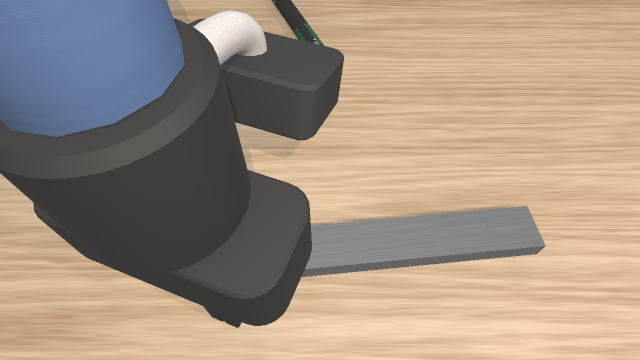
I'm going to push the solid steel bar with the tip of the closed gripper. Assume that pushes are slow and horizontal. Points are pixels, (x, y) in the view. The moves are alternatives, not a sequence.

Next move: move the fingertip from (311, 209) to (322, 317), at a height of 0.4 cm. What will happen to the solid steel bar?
It slides, and turns counterclockwise by about 35° (seen from above).

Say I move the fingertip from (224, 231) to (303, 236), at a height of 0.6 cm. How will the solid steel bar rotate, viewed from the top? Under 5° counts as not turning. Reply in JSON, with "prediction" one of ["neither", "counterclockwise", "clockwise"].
{"prediction": "neither"}

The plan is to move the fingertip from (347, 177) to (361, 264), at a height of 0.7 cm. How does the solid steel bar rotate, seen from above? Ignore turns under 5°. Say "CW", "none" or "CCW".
CCW

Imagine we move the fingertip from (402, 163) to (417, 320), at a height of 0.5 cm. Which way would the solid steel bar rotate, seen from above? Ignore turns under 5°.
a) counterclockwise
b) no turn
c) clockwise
c

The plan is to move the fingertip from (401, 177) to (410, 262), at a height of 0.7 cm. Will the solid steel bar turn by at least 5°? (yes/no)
yes

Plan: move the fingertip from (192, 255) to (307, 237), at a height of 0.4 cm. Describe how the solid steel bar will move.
It slides along with almost no turn.

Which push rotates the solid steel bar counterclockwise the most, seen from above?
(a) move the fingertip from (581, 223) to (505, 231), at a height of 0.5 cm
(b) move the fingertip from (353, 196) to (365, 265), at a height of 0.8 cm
(b)

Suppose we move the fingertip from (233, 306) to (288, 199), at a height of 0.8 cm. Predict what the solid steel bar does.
It slides, and turns clockwise by about 20° (seen from above).

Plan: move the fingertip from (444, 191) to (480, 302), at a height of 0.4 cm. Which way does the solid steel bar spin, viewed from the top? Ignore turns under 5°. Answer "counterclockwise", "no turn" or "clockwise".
clockwise

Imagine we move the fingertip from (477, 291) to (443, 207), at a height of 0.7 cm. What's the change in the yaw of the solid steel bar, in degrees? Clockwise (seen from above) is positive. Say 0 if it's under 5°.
-29
